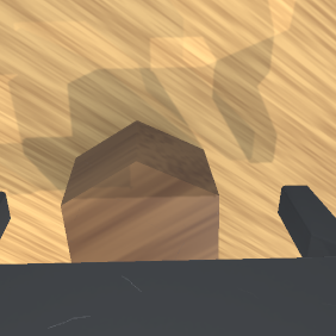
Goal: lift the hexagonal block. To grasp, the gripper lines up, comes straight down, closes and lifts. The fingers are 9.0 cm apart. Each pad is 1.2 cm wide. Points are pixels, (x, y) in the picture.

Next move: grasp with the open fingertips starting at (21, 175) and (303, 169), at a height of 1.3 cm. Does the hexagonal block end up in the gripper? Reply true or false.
true
